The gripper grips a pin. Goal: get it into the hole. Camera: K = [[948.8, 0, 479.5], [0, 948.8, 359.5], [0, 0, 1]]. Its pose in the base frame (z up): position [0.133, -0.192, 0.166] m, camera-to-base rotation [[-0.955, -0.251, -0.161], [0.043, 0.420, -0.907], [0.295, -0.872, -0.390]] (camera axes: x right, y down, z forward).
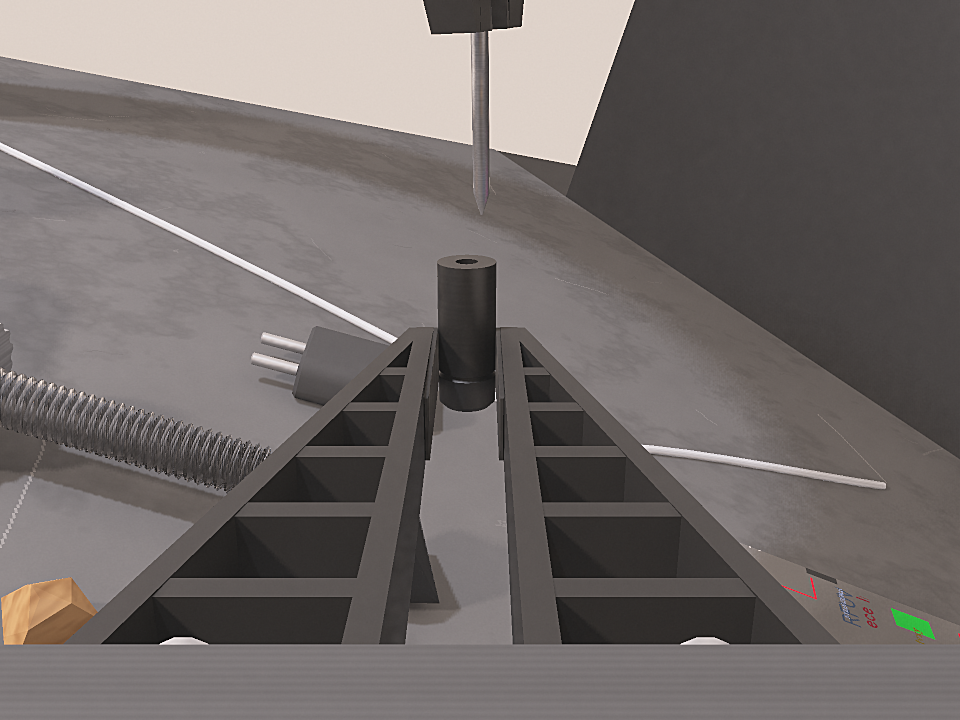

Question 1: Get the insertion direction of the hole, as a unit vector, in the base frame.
[-0.29, 0.09, -0.95]
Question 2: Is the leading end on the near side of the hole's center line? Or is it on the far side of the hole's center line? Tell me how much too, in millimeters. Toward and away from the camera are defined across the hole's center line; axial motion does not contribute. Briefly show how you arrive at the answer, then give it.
Leading end at (481, 214), hole at (466, 261)
Gap along the axis ≈ 1.3 mm
Pushed straight in, it lands at (481, 220)
Its miss has a component of 40.4 px to the far side
Scale that way ≈ 1.13 px/mm
Offset = 40.4 / 1.13 = 35.8 mm
So: Far side, 35.8 mm
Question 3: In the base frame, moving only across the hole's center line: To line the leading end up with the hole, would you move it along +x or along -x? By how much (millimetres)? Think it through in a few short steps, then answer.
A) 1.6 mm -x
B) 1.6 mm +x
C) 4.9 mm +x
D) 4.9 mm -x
Move right ≈ -2.9 mm, along [-0.95, 0.04, 0.29]
Move to the far side ≈ -35.9 mm, along [-0.06, -1.00, -0.08]
x: -2.9 × -0.95 + -35.9 × -0.06 = 4.9 mm
So: C
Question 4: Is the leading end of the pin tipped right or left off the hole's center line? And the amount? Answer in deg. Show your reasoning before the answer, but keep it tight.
Leading end at (481, 214)
30 mm back along its center line: (480, 71)
If it were straight, that would be at (481, 64)
The difference has a component of 2.1 px left
At about 5.12 px/mm, that's 2.1 / 5.12 = 0.4 mm
Its rear end leans asin(0.4 / 30) = 1° that way, so its leading end points right
So: Right, 1 degree
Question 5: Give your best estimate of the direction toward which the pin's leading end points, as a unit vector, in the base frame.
[-0.31, -0.15, -0.94]
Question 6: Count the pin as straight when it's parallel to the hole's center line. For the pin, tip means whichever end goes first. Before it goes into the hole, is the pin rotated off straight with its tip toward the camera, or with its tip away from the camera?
It's rotated with its tip away from the camera.
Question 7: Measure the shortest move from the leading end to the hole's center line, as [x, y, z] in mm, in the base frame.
[5.0, 35.6, 1.9]
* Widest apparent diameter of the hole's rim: 22 px
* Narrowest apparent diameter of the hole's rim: 5 px
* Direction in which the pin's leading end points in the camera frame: [0.01, 0.83, 0.55]
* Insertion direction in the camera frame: [0.00, 0.94, 0.34]
